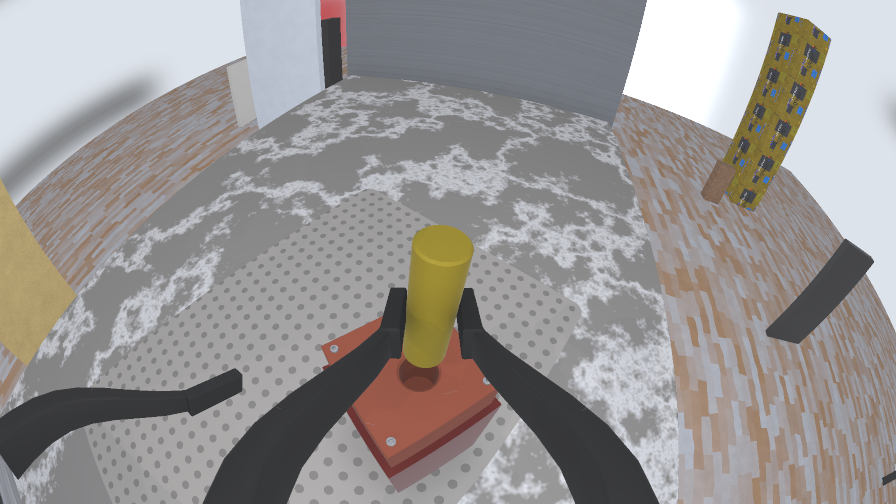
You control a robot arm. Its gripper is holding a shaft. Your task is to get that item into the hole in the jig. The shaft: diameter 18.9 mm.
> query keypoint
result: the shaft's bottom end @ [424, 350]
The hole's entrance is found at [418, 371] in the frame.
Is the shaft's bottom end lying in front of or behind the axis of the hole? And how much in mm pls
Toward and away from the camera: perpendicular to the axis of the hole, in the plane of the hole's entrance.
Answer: behind, 2.8 mm
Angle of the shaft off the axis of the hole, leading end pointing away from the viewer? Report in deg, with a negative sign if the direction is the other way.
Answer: -3
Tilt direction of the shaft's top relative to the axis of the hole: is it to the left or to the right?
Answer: right
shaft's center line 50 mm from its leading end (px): [438, 269]
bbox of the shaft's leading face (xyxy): [404, 333, 443, 367]
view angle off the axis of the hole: 25°
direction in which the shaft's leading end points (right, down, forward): [-0.13, 0.74, 0.66]
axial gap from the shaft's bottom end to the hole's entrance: 16.9 mm
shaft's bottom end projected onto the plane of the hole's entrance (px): [423, 366]
